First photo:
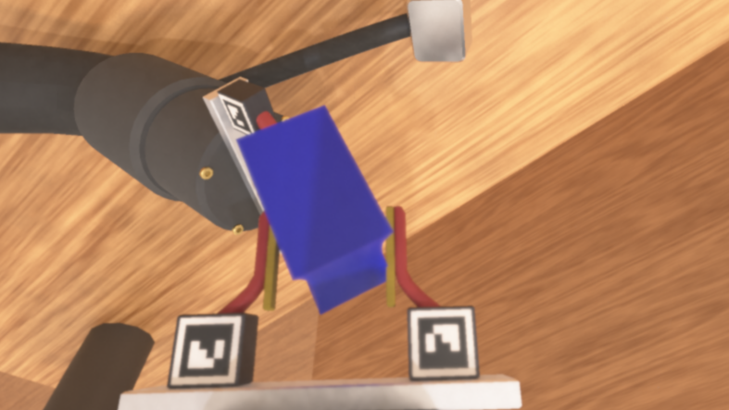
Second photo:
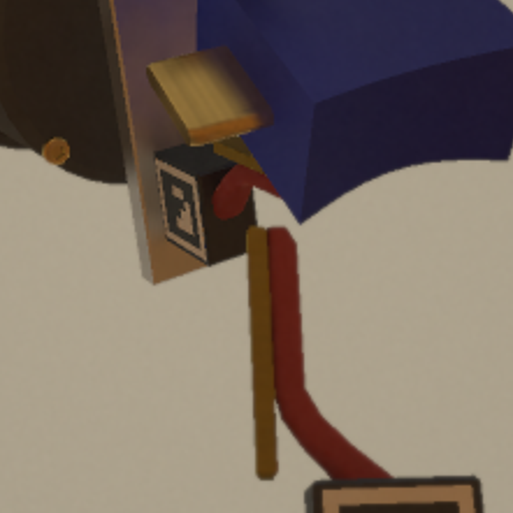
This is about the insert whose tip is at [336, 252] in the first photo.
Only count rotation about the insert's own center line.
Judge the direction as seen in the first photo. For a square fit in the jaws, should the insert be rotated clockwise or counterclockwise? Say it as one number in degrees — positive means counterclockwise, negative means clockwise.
-26

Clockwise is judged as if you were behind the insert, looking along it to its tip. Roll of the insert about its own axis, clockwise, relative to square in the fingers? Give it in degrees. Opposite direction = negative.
-26

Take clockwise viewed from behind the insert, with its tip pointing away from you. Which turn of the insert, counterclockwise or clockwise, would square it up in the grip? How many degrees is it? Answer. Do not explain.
clockwise, 26 deg

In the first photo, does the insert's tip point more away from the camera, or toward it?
away

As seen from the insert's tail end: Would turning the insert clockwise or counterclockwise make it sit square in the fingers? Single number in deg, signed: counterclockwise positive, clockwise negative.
-26
